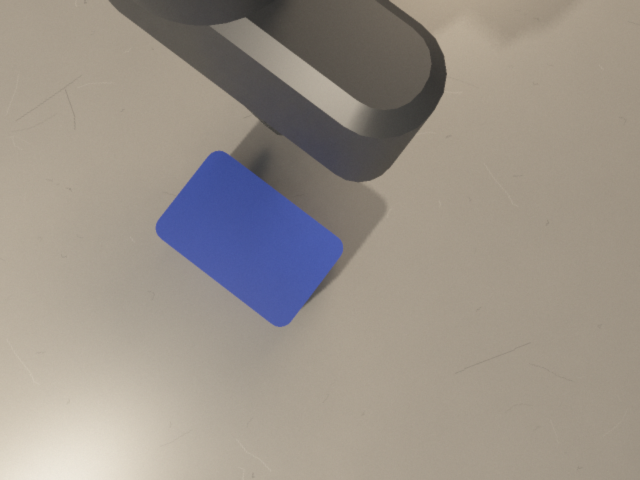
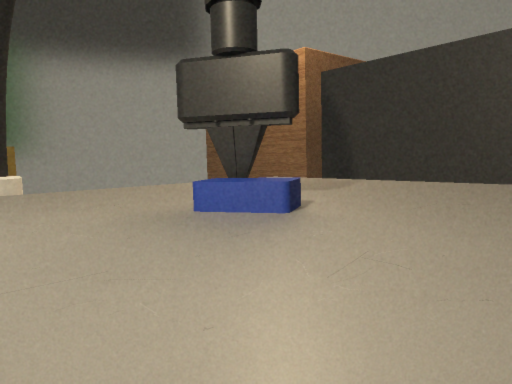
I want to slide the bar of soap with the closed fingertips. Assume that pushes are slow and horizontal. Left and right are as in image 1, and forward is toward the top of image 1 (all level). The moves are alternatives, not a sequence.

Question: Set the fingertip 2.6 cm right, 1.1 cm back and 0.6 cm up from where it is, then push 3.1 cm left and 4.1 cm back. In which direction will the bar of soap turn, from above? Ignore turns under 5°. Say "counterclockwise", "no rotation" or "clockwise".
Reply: no rotation

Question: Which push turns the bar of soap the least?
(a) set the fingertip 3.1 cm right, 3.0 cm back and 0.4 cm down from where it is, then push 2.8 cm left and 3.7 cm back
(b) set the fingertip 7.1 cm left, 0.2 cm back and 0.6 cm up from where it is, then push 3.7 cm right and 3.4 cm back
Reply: (b)

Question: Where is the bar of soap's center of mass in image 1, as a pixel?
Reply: [253, 239]

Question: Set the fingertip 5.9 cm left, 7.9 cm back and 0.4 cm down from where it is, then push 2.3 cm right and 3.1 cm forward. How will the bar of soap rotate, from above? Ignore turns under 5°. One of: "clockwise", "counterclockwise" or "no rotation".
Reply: clockwise

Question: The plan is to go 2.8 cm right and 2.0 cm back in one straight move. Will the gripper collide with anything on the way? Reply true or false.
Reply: false

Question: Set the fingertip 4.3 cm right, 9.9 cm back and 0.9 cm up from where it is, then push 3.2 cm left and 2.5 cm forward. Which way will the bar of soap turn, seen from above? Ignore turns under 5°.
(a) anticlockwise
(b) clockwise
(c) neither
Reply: c

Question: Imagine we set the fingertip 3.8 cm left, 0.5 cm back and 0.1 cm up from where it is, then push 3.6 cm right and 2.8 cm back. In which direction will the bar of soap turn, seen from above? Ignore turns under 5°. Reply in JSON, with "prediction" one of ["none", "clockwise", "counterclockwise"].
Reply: {"prediction": "clockwise"}

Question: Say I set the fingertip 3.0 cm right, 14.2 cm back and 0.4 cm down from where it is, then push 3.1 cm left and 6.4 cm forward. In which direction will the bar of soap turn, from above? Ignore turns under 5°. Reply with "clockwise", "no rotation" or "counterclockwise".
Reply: no rotation

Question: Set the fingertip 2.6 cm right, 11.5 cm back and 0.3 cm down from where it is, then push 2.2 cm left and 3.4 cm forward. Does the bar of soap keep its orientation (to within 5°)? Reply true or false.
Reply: true

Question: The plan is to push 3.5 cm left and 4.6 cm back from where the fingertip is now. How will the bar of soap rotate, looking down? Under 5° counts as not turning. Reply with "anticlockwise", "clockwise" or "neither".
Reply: anticlockwise

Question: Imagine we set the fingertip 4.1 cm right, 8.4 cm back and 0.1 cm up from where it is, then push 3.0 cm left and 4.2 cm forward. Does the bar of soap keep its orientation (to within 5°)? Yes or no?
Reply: No

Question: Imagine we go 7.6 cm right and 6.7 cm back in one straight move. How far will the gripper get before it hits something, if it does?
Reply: All the way

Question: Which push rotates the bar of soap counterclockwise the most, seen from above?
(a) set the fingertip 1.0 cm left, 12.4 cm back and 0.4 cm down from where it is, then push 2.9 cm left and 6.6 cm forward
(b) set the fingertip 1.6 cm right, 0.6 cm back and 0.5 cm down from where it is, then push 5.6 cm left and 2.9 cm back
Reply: (b)

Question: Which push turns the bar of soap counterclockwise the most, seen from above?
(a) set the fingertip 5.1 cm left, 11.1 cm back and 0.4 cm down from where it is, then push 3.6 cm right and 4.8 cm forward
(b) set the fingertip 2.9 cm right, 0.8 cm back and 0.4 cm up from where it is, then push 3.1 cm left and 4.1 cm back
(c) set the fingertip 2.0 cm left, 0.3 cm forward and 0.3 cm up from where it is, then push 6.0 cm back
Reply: (c)

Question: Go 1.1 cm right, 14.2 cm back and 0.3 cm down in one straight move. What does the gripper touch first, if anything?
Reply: The bar of soap

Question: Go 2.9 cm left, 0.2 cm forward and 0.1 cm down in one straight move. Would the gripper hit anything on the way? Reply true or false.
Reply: false
